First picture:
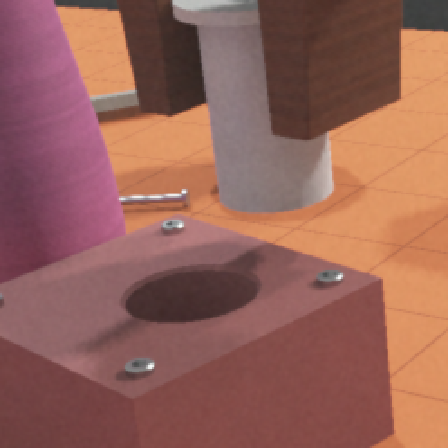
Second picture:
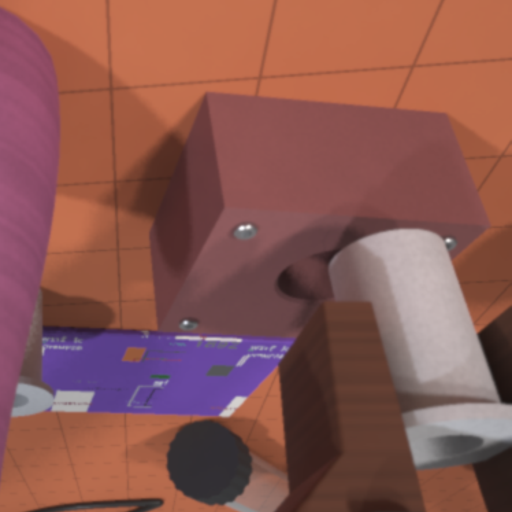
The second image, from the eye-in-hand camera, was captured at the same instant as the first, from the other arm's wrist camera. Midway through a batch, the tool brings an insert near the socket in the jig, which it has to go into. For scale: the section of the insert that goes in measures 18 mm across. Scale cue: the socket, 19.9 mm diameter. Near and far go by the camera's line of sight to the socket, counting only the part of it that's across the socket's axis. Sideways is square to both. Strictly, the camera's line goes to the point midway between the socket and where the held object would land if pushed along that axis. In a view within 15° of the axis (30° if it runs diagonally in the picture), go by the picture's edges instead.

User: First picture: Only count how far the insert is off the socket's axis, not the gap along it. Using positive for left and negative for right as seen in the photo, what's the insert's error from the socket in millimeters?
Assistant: -14.9 mm
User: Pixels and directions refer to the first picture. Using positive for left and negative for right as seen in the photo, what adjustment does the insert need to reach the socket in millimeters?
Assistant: +14.9 mm
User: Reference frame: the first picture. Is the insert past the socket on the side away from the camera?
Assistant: Yes
